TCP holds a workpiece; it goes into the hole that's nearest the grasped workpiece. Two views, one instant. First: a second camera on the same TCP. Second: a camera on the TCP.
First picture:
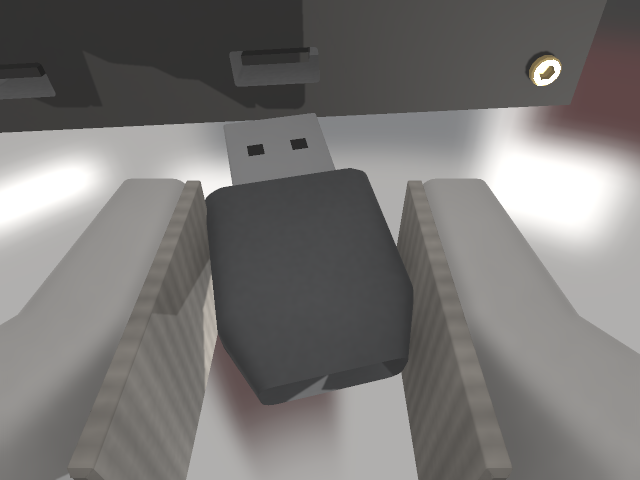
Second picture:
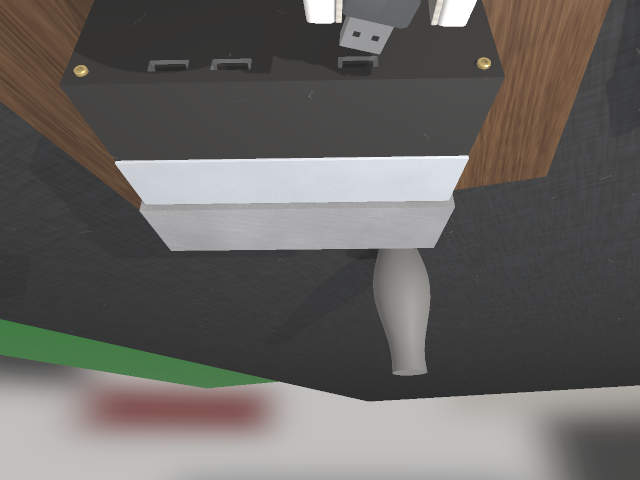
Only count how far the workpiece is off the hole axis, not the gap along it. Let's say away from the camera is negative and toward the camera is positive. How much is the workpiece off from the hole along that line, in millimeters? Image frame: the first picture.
-4.6 mm
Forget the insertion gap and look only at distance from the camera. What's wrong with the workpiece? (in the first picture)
Too far from the camera.
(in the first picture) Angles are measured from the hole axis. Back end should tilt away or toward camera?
toward
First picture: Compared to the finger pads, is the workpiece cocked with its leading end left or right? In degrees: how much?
Left, 13 deg
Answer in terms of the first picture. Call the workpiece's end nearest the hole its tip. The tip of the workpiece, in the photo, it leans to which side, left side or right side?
left
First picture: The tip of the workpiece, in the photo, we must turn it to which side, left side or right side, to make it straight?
right
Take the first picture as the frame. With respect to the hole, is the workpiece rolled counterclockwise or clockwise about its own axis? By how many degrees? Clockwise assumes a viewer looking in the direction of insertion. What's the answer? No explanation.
Clockwise, 3 deg
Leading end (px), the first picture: x=271, y=131
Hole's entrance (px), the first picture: x=275, y=67
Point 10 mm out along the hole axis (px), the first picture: x=268, y=96
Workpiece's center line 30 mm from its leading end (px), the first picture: x=324, y=341
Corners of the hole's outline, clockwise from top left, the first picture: x=228, y=51, x=317, y=46, x=319, y=82, x=235, y=86
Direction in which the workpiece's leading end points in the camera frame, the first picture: [-0.23, -0.79, 0.56]
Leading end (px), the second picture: x=360, y=44
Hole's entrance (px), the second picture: x=358, y=61
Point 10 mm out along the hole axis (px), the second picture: x=360, y=32
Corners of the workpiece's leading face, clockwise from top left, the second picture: x=340, y=32, x=380, y=41, x=379, y=55, x=339, y=46
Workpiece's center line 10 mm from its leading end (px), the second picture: x=371, y=17
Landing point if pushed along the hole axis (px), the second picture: x=357, y=72
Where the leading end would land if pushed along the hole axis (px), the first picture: x=277, y=100
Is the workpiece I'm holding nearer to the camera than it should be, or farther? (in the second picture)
It's nearer than it should be.
